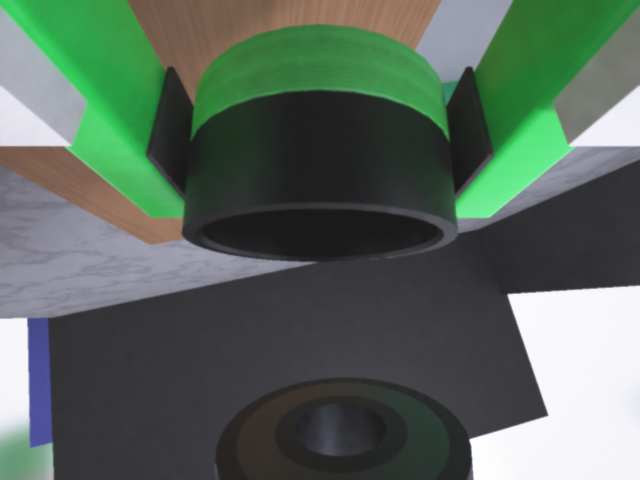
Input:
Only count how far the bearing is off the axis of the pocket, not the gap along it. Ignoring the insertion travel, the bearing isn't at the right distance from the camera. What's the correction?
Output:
Bring it closer to the camera.
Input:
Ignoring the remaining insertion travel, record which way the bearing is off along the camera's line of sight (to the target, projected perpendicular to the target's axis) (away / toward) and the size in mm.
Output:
Away, 3 mm
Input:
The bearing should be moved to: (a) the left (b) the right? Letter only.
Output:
a
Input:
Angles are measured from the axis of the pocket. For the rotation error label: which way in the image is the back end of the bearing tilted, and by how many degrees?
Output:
Right, 3°
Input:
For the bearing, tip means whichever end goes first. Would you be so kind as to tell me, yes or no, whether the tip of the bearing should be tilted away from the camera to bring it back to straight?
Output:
Yes
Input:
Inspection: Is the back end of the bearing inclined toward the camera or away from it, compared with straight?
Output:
The back end is inclined 10° away from the camera.
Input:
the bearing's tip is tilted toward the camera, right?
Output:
yes
